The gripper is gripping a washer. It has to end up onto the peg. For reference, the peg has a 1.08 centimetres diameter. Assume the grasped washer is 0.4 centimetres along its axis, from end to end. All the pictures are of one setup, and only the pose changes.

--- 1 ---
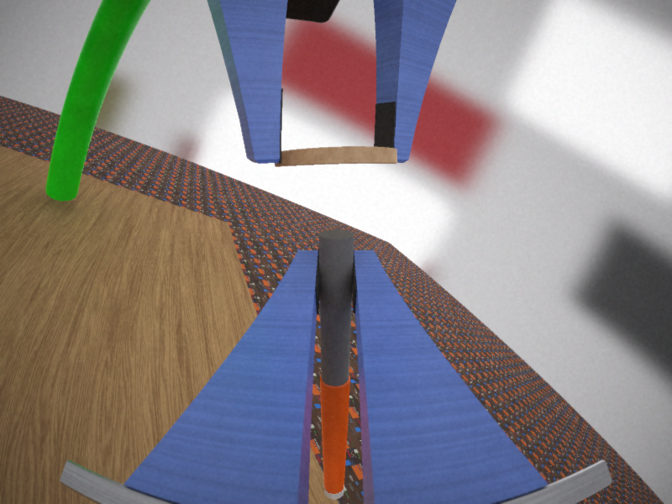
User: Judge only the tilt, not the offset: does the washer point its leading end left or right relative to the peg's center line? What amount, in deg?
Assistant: right, 2 degrees
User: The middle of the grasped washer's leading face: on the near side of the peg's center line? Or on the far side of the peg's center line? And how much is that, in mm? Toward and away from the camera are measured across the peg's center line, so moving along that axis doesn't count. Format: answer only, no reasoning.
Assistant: far side, 5 mm
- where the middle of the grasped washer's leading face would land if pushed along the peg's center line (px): (335, 229)
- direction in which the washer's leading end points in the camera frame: [0.03, 0.96, 0.28]

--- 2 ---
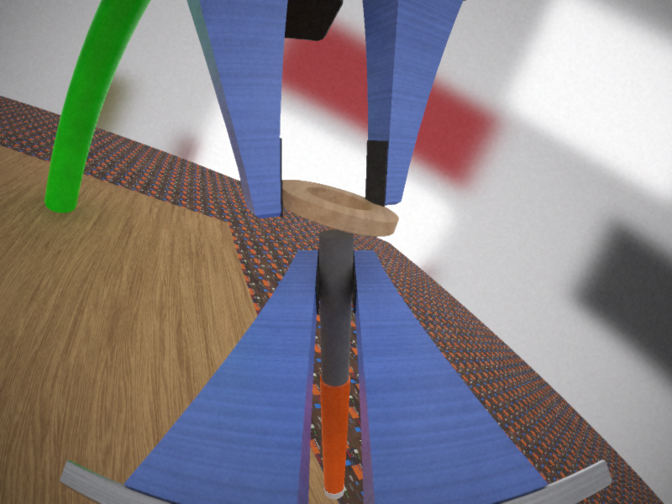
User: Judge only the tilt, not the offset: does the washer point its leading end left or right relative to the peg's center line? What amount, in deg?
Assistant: left, 16 degrees
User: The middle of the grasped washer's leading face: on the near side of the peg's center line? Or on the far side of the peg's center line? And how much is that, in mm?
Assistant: 0 mm
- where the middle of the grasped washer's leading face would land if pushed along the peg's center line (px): (335, 234)
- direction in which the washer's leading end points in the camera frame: [-0.28, 0.89, 0.34]

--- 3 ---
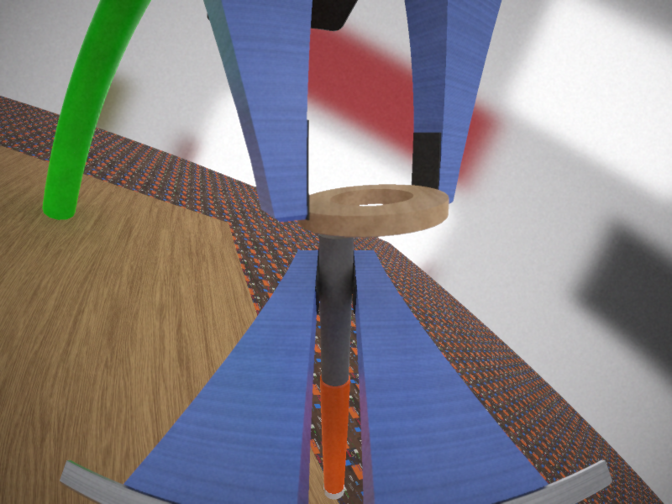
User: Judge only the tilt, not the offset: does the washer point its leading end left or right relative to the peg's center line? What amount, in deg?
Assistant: right, 5 degrees
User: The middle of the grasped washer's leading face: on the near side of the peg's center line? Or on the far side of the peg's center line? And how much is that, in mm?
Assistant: near side, 15 mm
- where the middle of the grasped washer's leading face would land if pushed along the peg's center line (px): (371, 251)
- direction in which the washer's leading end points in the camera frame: [0.08, 0.93, 0.36]

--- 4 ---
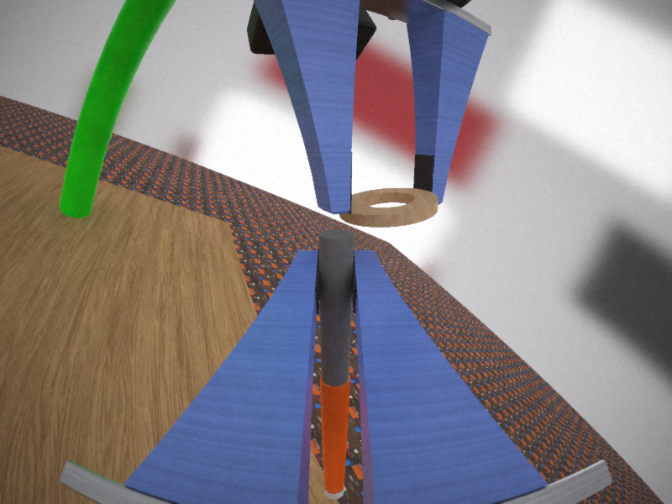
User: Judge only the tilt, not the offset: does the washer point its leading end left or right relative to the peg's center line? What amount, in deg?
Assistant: right, 7 degrees
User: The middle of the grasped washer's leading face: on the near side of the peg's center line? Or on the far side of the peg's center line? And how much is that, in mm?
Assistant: far side, 23 mm
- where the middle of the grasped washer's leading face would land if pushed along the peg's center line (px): (388, 219)
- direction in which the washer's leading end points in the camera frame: [0.13, 0.90, 0.41]

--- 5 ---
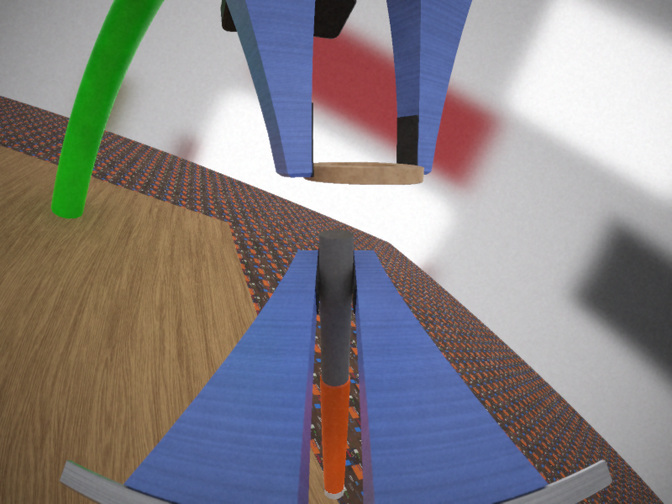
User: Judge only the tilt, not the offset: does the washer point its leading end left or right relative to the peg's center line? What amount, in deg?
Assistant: 0 degrees
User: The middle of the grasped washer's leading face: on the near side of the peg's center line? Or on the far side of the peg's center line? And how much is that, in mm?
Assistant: far side, 6 mm
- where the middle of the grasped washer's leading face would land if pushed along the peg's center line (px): (361, 229)
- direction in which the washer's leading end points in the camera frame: [0.00, 0.94, 0.34]

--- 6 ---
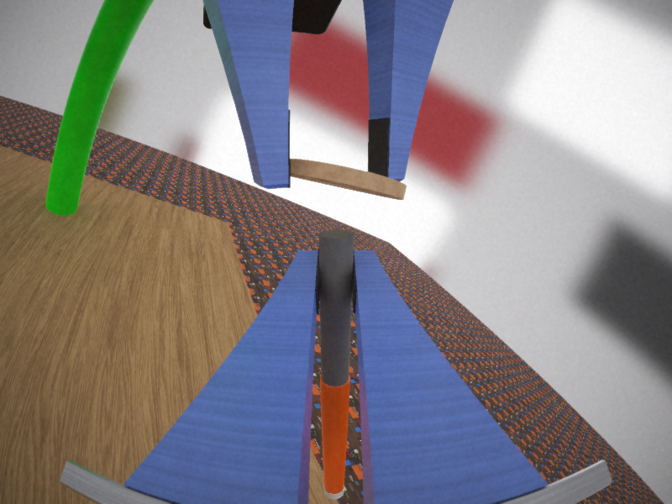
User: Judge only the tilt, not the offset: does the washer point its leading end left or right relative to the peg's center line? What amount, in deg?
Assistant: left, 12 degrees
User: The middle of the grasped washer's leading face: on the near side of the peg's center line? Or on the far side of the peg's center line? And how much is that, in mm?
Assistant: far side, 1 mm
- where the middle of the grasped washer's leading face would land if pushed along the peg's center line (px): (341, 233)
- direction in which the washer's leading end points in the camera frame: [-0.21, 0.96, 0.19]

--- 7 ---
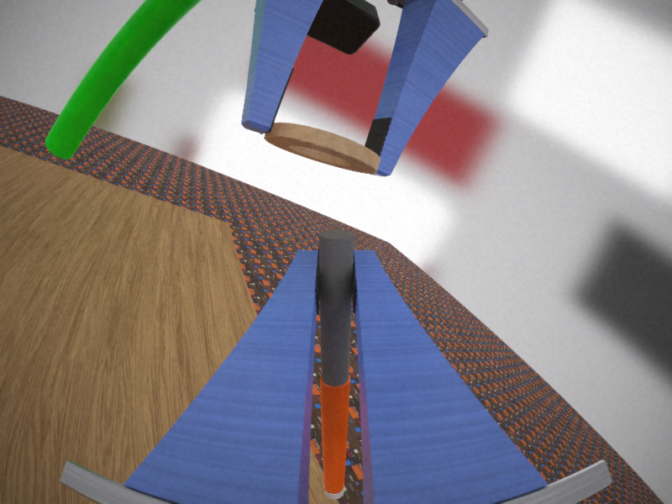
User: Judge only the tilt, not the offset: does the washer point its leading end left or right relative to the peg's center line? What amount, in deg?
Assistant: left, 17 degrees
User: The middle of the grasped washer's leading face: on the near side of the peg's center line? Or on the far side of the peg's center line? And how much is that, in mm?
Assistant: far side, 8 mm
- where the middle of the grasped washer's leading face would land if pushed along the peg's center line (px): (320, 227)
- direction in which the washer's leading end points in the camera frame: [-0.30, 0.94, 0.16]

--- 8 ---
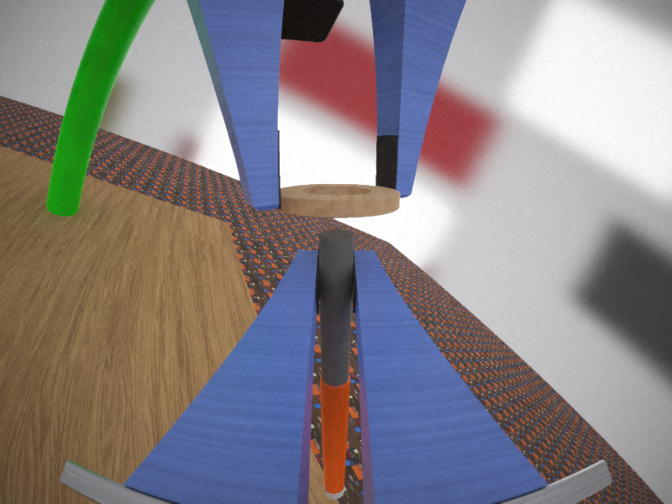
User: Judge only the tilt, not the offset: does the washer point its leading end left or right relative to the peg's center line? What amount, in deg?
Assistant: 0 degrees
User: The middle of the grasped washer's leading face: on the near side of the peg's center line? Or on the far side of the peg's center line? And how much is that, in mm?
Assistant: 0 mm
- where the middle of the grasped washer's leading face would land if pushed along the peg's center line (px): (336, 233)
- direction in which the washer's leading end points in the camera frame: [-0.01, 0.94, 0.33]
